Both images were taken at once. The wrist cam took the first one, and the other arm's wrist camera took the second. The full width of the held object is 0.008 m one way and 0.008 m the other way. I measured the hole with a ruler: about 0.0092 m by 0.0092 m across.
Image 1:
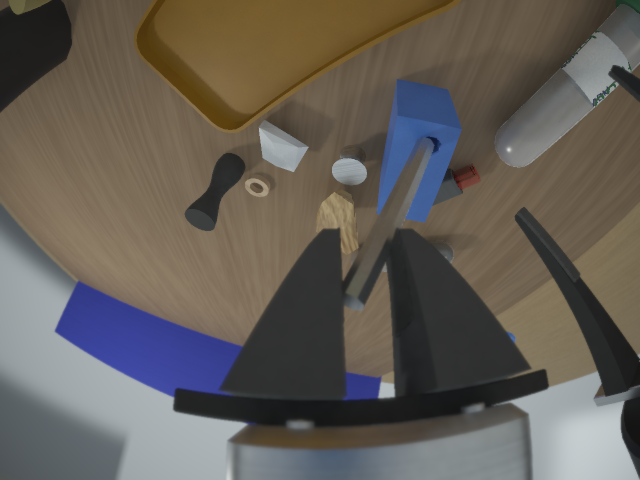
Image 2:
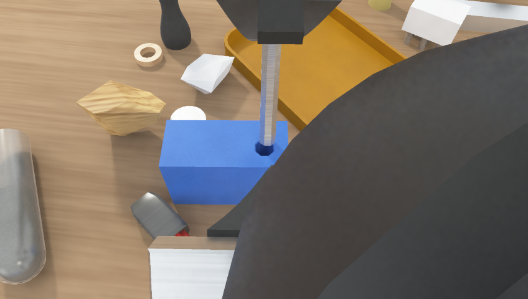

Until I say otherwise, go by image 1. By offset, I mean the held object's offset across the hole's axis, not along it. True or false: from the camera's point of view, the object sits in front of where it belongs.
True
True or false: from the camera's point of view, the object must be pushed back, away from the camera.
True
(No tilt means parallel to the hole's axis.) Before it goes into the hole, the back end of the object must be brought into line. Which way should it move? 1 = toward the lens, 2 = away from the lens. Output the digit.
2
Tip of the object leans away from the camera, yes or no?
Yes
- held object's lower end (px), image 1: (425, 145)
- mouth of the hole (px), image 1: (430, 145)
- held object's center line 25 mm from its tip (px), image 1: (411, 176)
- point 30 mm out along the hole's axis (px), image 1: (435, 190)
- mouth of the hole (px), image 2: (264, 147)
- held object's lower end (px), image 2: (267, 140)
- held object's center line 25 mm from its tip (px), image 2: (269, 99)
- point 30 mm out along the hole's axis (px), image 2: (266, 110)
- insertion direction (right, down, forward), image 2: [-0.02, 0.55, 0.83]
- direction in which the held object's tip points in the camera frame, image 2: [-0.03, 0.76, 0.64]
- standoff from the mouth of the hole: 2.3 mm
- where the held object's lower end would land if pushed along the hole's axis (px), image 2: (267, 143)
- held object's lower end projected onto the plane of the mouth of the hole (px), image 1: (424, 142)
